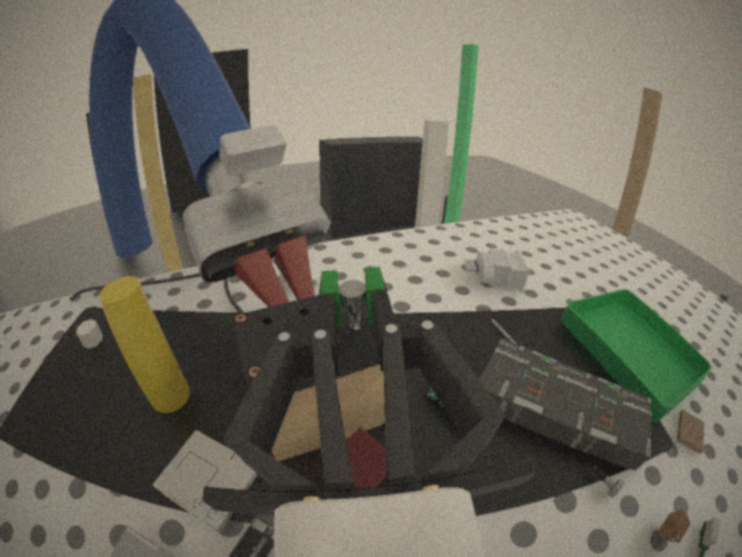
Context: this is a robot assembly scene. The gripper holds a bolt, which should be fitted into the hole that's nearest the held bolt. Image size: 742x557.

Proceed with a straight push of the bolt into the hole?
Not yet. Swing the bolt's back end 6 degrees to the right, pivoting on its tip. Move the bolt 1.9 mm further from the camera. Then slide it straight in.
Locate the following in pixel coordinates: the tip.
(355, 326)
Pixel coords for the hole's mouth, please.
(355, 325)
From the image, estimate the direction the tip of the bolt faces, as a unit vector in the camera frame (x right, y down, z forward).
[0.03, 0.79, 0.61]
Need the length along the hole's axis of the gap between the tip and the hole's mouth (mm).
1.3 mm
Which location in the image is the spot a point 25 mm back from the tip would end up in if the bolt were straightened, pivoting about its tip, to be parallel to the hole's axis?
(357, 292)
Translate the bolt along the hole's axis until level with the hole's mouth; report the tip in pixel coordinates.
(355, 328)
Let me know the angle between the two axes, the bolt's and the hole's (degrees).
6 degrees
